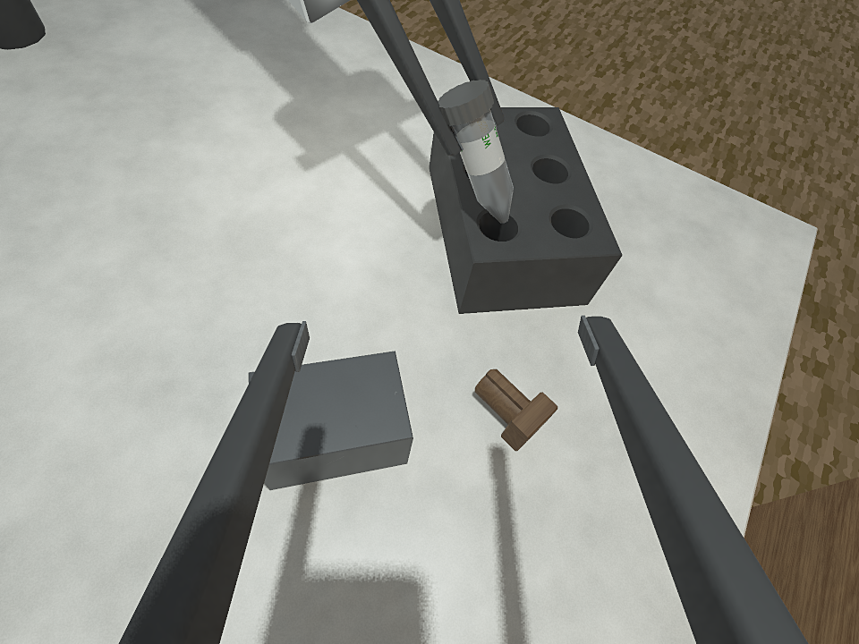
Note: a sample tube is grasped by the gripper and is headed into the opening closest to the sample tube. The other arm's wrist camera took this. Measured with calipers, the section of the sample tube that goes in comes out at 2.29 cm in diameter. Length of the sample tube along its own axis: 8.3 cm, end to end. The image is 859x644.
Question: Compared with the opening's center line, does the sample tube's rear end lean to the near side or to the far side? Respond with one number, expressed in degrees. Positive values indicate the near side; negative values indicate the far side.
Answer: -5

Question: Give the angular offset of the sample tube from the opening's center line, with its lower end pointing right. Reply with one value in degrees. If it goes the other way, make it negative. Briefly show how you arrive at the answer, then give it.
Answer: Lower end at (503, 220)
50 mm back along its center line: (480, 149)
If it were straight, that would be at (525, 157)
The difference has a component of 45.1 px left
At about 1.8 px/mm, that's 45.1 / 1.8 = 25.1 mm
Its rear end leans asin(25.1 / 50) = 30° that way, so its lower end points right
=> 30

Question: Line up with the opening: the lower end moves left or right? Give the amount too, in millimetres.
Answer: Left, 2.2 mm

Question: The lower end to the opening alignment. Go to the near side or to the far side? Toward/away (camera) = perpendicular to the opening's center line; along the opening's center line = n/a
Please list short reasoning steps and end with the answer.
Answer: Lower end at (503, 220), opening at (499, 224)
Gap along the axis ≈ 9.7 mm
Pushed straight in, it lands at (500, 230)
Its miss has a component of 6.1 px to the near side
Scale that way ≈ 1.13 px/mm
Offset = 6.1 / 1.13 = 5.4 mm
=> Far side
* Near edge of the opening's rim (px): (494, 238)
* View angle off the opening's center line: 44 deg
